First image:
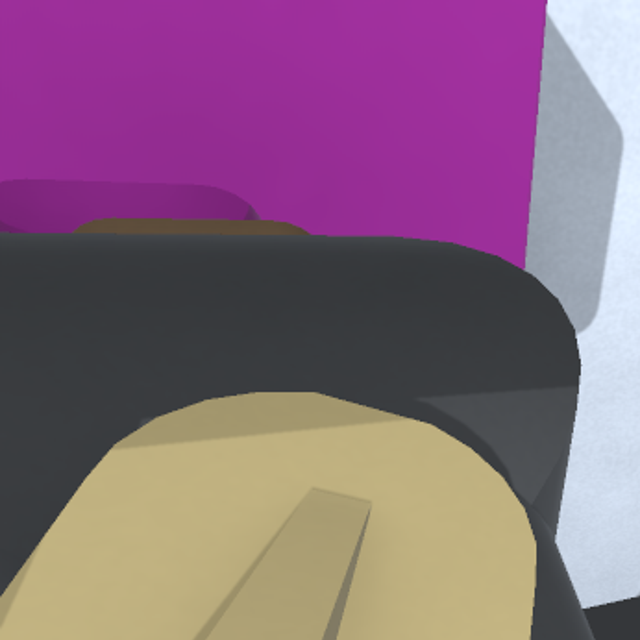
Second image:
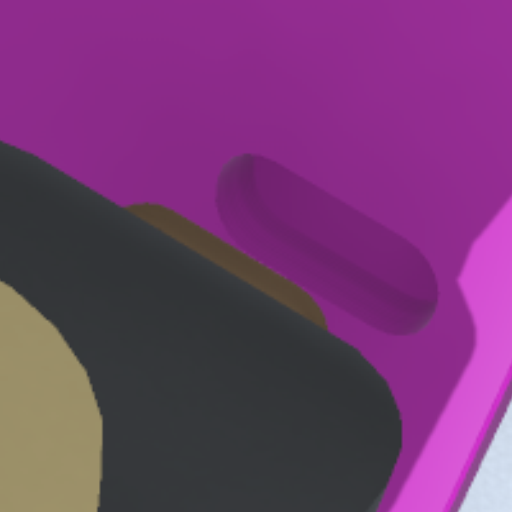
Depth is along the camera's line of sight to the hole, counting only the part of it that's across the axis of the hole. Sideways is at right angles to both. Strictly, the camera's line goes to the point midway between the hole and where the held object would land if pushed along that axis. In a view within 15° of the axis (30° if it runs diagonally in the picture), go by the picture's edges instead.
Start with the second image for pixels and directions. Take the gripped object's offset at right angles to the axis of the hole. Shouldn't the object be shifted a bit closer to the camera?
Yes
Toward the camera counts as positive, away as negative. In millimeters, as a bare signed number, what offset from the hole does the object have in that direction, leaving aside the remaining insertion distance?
-4
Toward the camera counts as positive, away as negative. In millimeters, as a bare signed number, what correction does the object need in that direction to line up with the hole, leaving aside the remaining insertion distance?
4
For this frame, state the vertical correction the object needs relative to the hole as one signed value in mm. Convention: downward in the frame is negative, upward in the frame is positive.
-3 mm
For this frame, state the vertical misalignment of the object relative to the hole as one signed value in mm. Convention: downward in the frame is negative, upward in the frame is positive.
+3 mm
